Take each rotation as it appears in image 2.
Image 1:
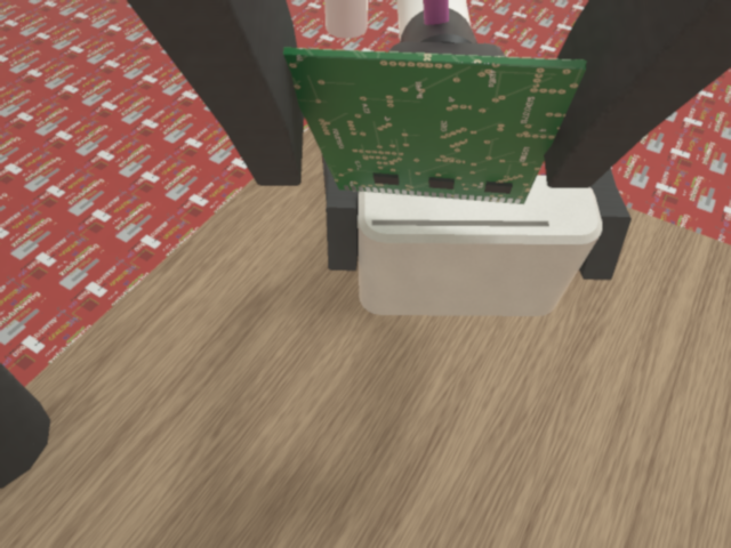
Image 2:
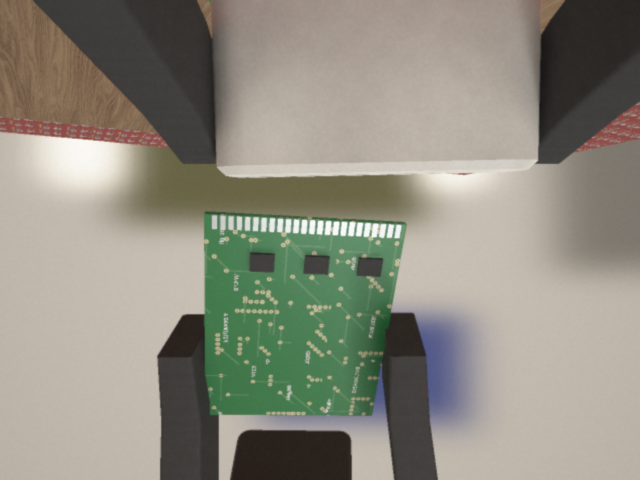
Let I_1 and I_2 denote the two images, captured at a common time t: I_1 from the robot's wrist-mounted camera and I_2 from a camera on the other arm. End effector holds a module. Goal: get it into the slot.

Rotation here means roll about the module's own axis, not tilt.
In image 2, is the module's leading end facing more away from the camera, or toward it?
Toward
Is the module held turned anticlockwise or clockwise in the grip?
Anticlockwise
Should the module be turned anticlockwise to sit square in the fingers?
No
